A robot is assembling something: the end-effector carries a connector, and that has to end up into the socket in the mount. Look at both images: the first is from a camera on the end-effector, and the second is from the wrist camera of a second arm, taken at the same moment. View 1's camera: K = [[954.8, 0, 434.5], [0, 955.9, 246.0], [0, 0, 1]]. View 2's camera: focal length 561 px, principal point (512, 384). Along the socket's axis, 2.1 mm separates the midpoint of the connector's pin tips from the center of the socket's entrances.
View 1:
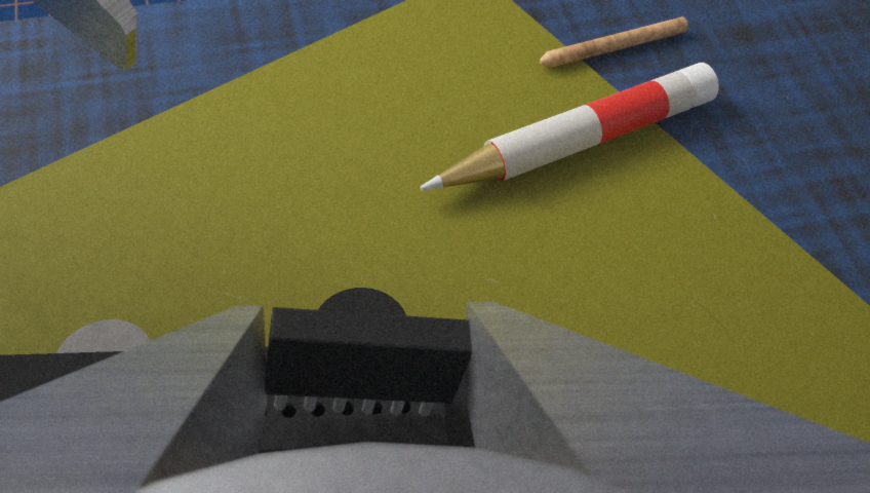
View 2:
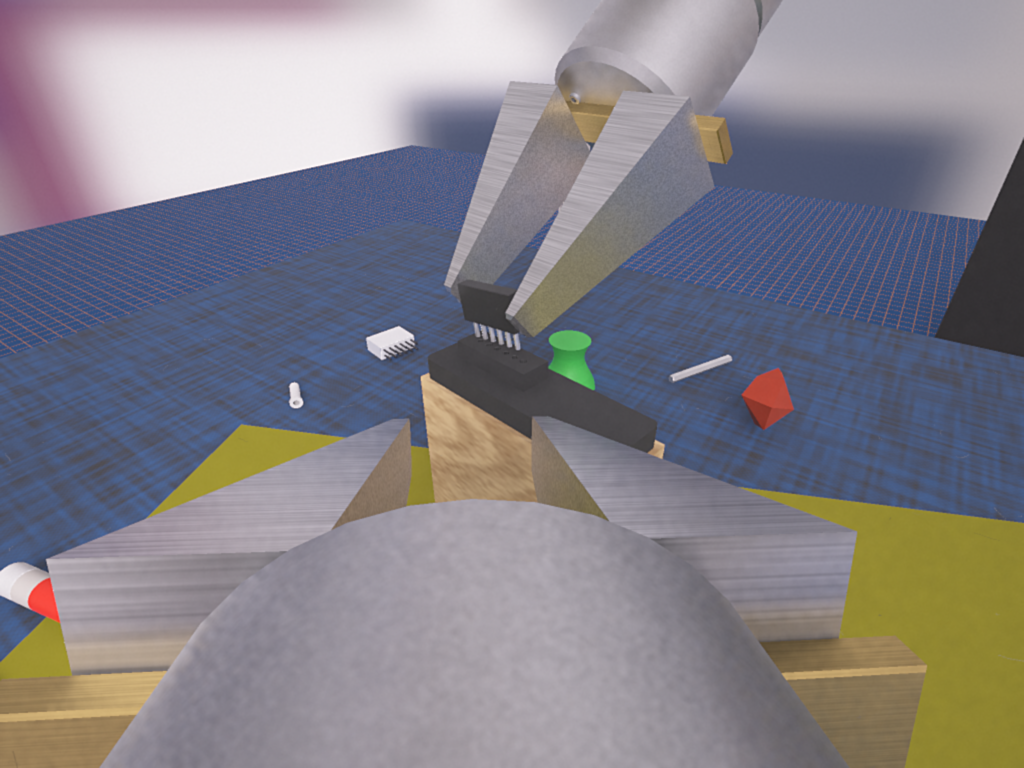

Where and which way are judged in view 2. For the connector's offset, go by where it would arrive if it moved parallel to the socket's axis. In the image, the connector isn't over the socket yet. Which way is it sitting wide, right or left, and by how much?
Left, 1.7 mm
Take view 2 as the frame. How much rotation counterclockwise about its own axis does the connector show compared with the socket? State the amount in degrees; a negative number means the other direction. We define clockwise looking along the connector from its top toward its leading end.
-1
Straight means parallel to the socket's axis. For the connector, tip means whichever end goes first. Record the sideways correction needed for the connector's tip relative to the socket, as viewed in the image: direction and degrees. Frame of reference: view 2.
Left, 8°
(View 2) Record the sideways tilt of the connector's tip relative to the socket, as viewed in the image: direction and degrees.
Right, 8°
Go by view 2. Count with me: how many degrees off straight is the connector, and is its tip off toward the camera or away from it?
4 degrees, toward the camera.
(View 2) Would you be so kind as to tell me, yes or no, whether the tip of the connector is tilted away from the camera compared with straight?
No
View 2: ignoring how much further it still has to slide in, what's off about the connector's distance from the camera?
it's too far
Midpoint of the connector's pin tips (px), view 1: (353, 408)
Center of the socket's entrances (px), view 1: (332, 408)
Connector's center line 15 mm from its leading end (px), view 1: (365, 362)
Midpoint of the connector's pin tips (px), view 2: (497, 342)
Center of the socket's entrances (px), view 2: (501, 350)
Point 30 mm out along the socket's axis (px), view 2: (500, 283)
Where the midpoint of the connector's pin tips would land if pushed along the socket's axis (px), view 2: (497, 346)
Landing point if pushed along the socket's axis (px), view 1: (353, 413)
